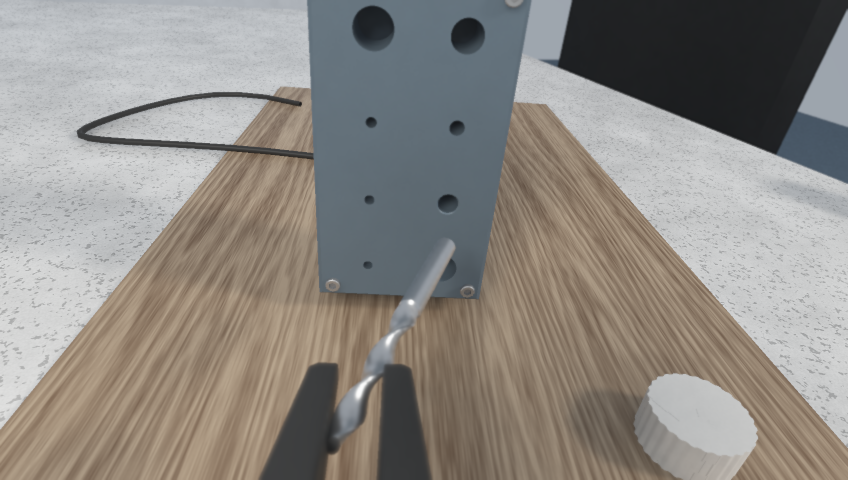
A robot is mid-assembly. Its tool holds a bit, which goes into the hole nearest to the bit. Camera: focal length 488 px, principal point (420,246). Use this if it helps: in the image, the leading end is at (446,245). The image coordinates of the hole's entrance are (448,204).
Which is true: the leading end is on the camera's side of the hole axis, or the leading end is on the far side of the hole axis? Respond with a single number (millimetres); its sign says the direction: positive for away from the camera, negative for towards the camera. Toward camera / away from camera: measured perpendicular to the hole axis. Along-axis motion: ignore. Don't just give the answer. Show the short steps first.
Leading end at (446,245), hole at (448,204)
Gap along the axis ≈ 23.2 mm
Pushed straight in, it lands at (441,209)
Its miss has a component of 4.4 px away from the camera
Scale that way ≈ 2.57 px/mm
Offset = 4.4 / 2.57 = 1.7 mm
So: +1.7
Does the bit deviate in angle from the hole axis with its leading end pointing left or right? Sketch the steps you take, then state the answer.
Leading end at (446,245)
50 mm back along its center line: (383,355)
If it were straight, that would be at (462,366)
The difference has a component of 76.1 px left
At about 4.51 px/mm, that's 76.1 / 4.51 = 16.9 mm
Its back end leans asin(16.9 / 50) = 20° that way, so its leading end points right
So: Right
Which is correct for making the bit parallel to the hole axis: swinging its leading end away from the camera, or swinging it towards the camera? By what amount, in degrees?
4 degrees towards
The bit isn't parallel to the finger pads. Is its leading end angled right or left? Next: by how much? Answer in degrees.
20 degrees right
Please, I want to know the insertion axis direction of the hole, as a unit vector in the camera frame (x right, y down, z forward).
[-0.02, -0.53, 0.85]
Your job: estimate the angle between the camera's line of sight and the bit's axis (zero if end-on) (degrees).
34
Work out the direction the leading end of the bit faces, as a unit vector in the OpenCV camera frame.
[0.32, -0.49, 0.81]
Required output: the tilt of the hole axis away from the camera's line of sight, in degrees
28
